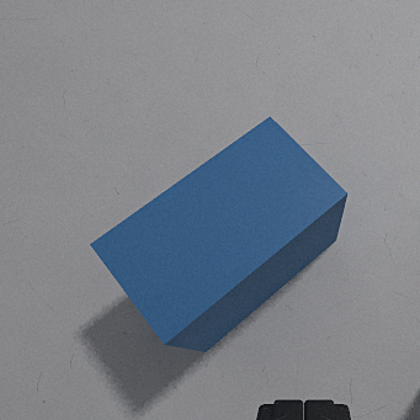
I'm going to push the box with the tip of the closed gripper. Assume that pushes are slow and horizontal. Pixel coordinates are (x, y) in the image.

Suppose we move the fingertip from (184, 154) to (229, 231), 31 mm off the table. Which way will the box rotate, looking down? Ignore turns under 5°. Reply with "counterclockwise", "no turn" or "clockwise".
no turn
